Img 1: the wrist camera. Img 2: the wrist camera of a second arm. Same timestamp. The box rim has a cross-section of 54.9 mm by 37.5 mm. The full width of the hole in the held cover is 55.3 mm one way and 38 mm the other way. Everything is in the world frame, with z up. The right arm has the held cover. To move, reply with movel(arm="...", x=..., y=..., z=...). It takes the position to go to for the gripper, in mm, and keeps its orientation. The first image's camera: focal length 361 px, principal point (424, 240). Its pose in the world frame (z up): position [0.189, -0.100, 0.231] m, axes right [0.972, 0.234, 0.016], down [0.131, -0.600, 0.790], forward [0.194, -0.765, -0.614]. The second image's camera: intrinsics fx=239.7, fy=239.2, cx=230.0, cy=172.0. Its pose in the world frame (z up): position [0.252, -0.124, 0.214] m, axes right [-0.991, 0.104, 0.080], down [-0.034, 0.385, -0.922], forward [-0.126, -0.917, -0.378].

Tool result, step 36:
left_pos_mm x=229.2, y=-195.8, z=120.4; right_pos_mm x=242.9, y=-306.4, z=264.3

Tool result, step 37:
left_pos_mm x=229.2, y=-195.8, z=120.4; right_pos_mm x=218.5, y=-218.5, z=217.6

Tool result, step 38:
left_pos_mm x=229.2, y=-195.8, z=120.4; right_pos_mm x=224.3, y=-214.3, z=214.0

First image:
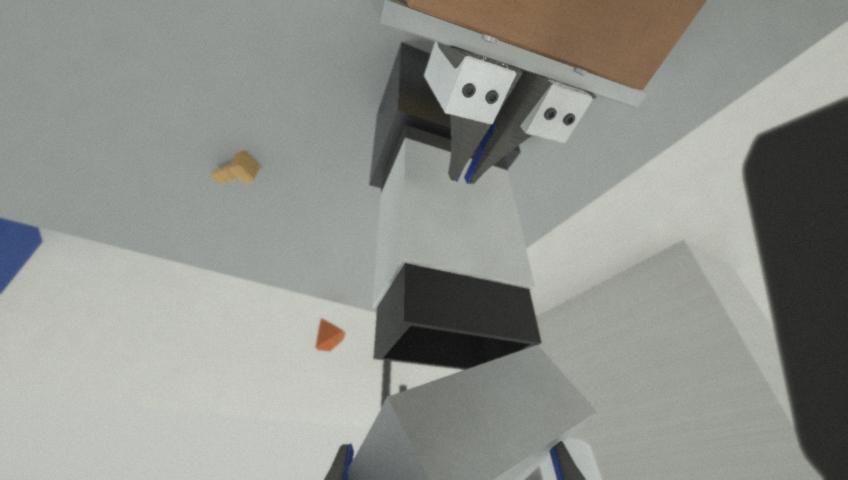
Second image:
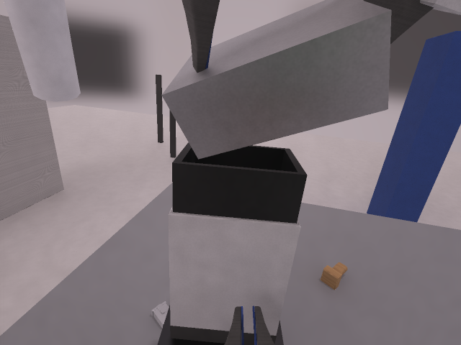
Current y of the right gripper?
-214.3
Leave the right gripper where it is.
movel(arm="right", x=224.3, y=-214.3, z=214.0)
